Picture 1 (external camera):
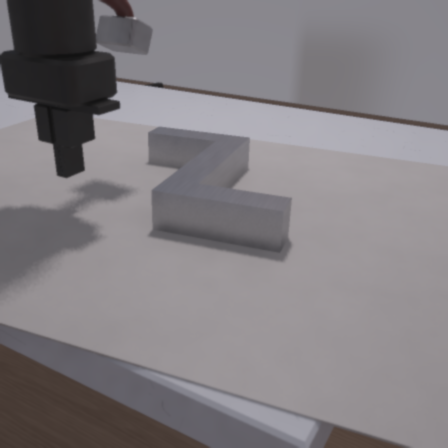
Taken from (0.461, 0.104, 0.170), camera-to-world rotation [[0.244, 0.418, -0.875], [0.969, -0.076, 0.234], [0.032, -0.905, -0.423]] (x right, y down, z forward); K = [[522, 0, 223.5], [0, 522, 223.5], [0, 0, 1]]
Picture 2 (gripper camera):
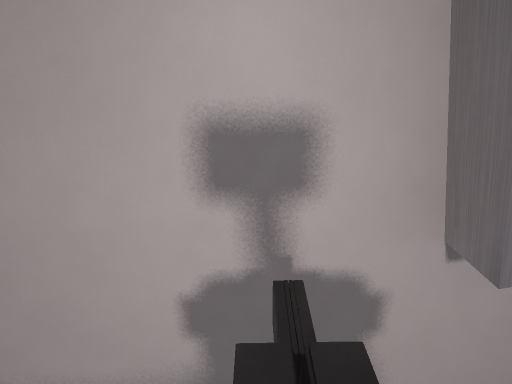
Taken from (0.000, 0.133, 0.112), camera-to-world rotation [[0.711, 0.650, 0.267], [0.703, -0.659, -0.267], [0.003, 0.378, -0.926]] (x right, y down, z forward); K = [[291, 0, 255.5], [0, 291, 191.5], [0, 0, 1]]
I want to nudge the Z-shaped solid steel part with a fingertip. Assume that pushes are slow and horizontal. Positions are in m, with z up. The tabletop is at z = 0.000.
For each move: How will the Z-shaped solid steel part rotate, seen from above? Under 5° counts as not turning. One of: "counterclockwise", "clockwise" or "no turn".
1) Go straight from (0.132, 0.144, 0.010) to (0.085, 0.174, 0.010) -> no turn
